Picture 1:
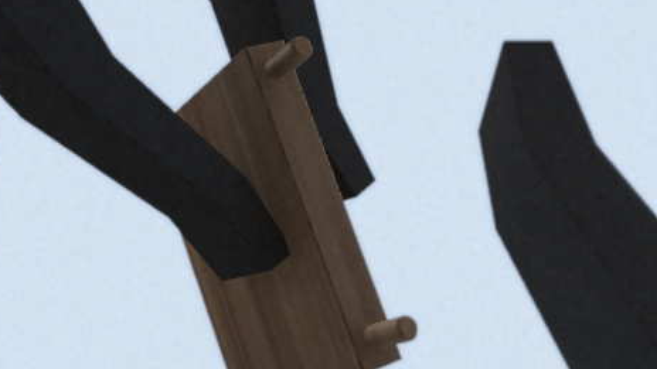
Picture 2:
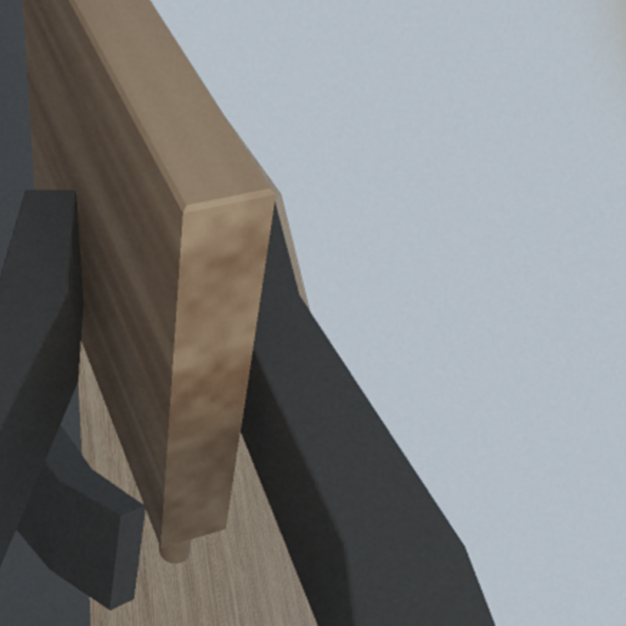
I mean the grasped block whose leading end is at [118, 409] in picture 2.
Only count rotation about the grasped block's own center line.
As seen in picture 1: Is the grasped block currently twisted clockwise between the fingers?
yes
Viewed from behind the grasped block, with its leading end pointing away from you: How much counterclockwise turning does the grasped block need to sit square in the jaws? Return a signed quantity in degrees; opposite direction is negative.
-19
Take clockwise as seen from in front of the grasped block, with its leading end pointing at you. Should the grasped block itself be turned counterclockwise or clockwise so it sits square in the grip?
counterclockwise
